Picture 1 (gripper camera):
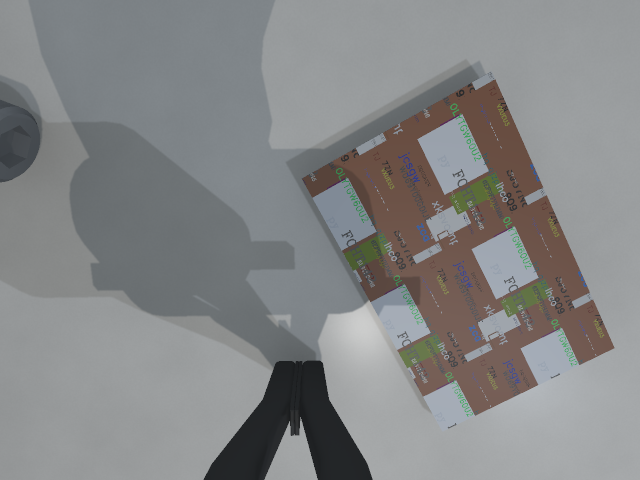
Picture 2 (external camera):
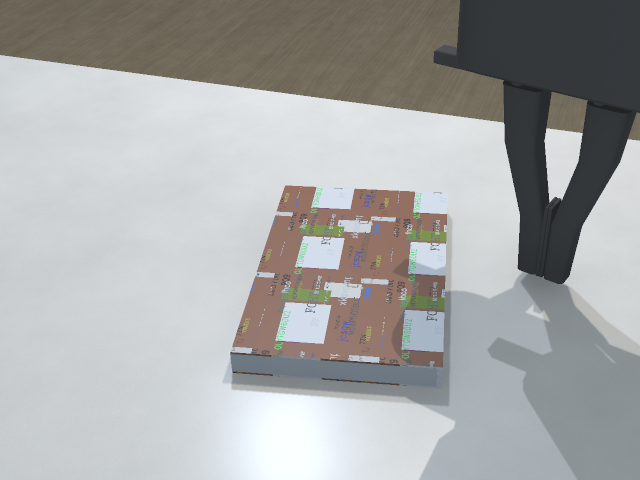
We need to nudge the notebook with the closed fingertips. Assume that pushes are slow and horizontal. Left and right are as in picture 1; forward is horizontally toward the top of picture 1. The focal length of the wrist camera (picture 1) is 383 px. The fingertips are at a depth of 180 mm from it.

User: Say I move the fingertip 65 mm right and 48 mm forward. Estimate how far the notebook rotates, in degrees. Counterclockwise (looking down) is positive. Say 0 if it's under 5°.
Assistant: 0
